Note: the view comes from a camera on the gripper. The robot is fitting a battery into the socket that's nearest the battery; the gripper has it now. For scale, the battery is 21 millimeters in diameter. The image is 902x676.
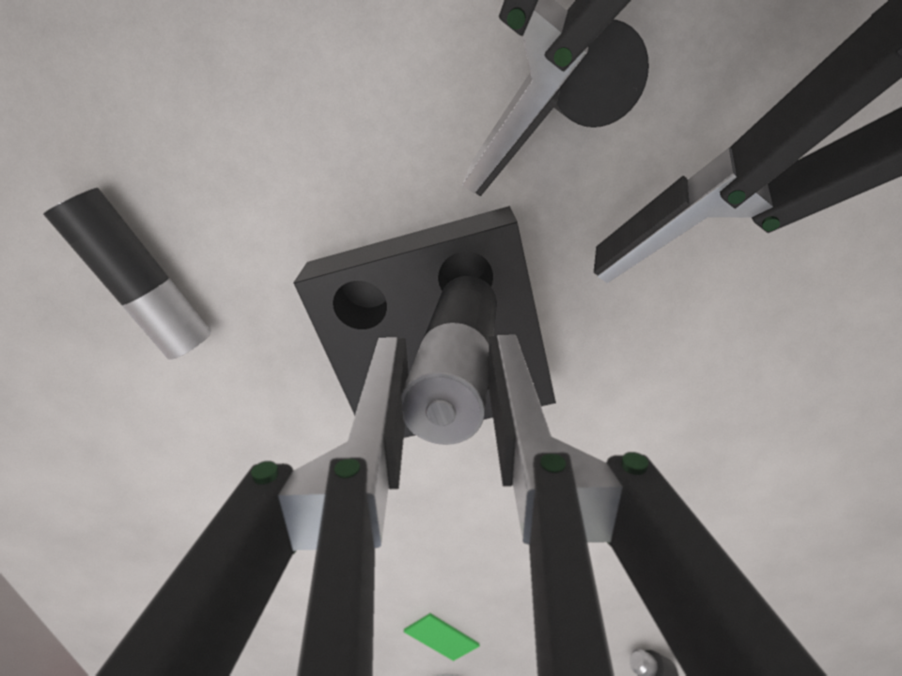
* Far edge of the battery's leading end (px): (471, 328)
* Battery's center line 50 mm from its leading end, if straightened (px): (476, 378)
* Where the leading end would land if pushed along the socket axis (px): (466, 287)

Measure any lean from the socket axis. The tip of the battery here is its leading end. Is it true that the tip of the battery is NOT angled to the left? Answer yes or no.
yes

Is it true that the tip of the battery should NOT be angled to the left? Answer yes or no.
no
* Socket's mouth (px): (465, 277)
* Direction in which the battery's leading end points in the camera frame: [0.12, -0.44, 0.89]

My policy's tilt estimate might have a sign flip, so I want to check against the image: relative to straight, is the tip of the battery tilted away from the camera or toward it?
The tip is tilted away from the camera.

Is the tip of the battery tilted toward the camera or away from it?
away
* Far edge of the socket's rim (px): (468, 302)
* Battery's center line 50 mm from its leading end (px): (451, 370)
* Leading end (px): (468, 302)

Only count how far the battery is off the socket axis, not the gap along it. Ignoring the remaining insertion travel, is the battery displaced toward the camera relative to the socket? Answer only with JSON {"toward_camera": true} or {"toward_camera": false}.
{"toward_camera": false}

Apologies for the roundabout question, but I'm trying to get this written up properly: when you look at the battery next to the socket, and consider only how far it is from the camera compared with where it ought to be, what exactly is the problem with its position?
It's too far from the camera
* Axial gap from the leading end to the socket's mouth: 0.014 m
